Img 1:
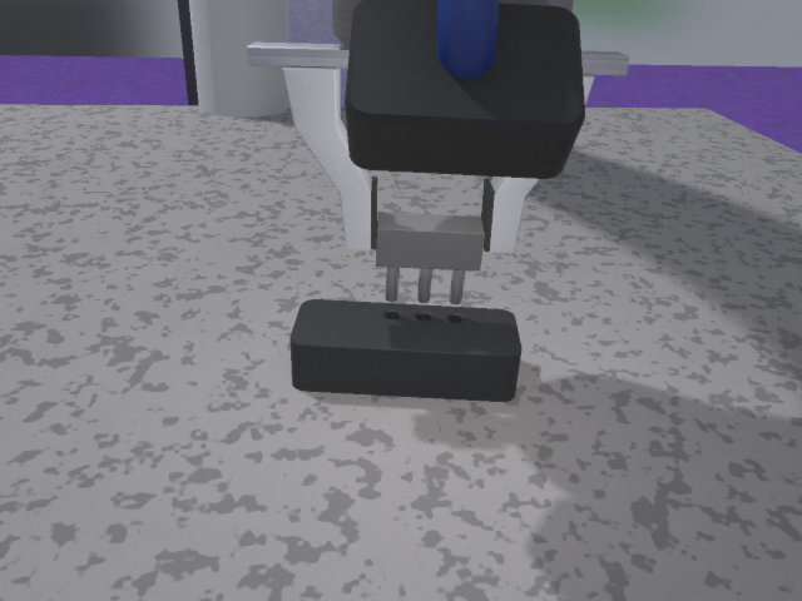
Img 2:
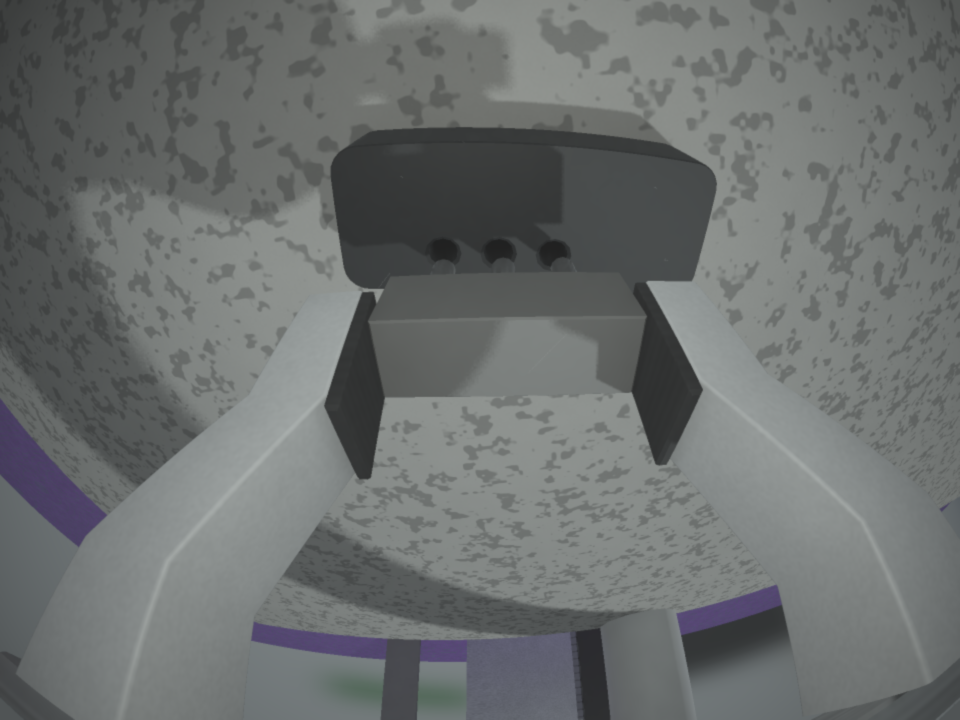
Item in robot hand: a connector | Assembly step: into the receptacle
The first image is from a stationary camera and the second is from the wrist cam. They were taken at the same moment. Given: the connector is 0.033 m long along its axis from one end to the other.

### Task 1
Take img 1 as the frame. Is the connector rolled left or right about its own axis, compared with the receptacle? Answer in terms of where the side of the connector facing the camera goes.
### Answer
right
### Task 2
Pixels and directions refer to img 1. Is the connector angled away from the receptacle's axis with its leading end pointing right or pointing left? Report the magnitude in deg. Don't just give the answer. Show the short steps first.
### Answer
Leading end at (423, 299)
30 mm back along its center line: (430, 228)
If it were straight, that would be at (428, 225)
The difference has a component of 2.2 px right
At about 2.84 px/mm, that's 2.2 / 2.84 = 0.8 mm
Its rear end leans asin(0.8 / 30) = 2° that way, so its leading end points left
Answer: left, 2°
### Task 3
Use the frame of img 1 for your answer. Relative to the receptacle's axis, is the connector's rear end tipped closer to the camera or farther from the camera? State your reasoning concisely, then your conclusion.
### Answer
Leading end at (423, 299)
30 mm back along its center line: (430, 228)
If it were straight, that would be at (428, 225)
The difference has a component of 2.8 px closer to the camera
At about 1.11 px/mm, that's 2.8 / 1.11 = 2.5 mm
Its rear end leans asin(2.5 / 30) = 5° that way, so its leading end points farther from the camera
Answer: closer
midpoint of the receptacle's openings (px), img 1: (424, 316)
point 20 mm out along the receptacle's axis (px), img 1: (427, 268)
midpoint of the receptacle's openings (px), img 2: (498, 253)
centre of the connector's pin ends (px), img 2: (503, 268)
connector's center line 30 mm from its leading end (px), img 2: (508, 350)
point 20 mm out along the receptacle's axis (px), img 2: (502, 302)
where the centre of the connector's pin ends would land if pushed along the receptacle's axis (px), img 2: (501, 253)
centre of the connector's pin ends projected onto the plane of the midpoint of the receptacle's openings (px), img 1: (422, 316)
